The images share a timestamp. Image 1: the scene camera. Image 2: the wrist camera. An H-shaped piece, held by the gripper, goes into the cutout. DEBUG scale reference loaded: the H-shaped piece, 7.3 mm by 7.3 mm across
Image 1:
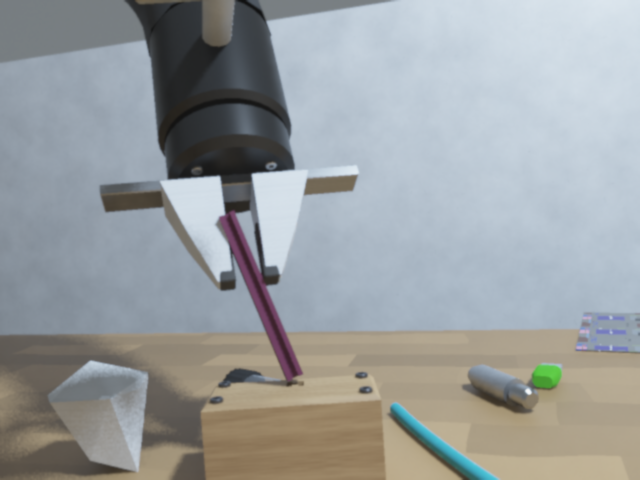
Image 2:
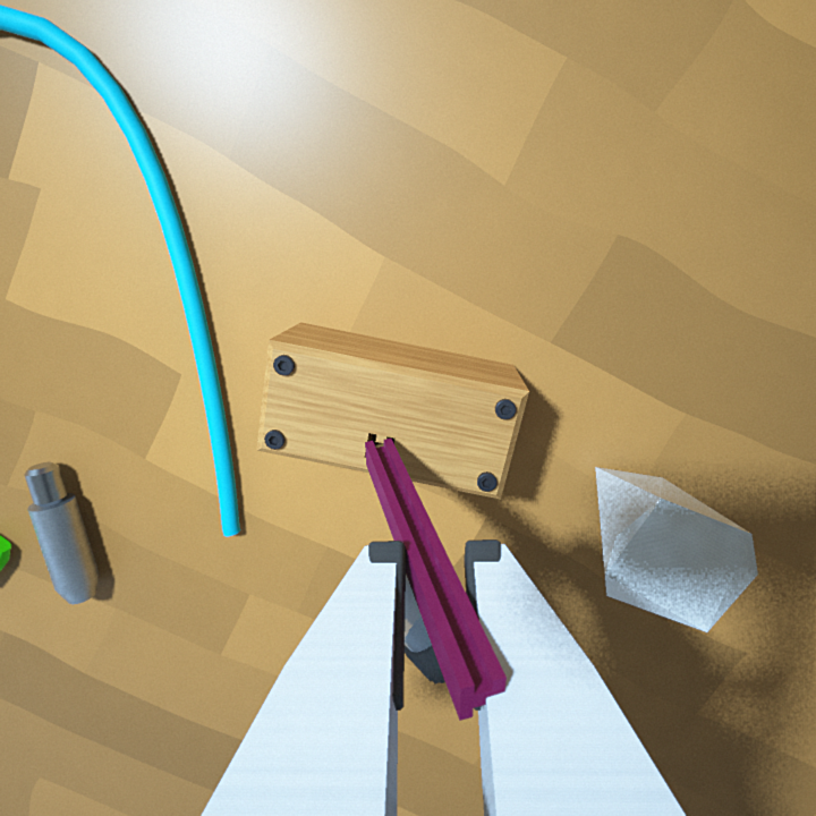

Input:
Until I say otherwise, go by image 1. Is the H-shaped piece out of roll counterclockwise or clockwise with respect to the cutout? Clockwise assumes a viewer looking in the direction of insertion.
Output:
Counterclockwise
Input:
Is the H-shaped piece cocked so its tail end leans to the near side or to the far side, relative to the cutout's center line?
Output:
Far side
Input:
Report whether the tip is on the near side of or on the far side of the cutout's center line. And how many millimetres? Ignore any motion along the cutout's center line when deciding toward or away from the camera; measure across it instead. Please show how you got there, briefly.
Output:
Image 1: tip at [294, 377], cutout at [295, 383]
Image 2: tip at [378, 451], cutout at [379, 447]
Let g be the gap along the axis, d the offset away from image 1's camera, and s the offset to the right in image 1
s ≈ -0.1 mm
In image 1 it looks 2.9 mm out along the axis: 0.96 g + 0.28 d = 2.9
In image 2 it looks 1.1 mm out along the axis: 0.37 g + 0.92 d + 0.15 s = 1.1
Solving: g = 3.0 mm, d = 0.0 mm
Answer: 0.0 mm
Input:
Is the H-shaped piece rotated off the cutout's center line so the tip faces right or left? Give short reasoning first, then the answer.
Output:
Tip at [294, 377]
50 mm back along its center line: [249, 271]
If it were straight, that would be at [286, 262]
The difference has a component of 37.9 px left
At about 2.31 px/mm, that's 37.9 / 2.31 = 16.4 mm
Its tail end leans asin(16.4 / 50) = 19° that way, so its tip points right
Answer: Right
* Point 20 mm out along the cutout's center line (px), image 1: [292, 338]
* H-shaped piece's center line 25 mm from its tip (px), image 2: [400, 503]
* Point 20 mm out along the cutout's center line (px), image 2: [370, 476]
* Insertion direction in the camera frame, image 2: [0.06, -0.29, 0.96]
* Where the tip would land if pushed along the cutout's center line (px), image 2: [379, 447]
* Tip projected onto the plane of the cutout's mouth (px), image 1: [295, 383]
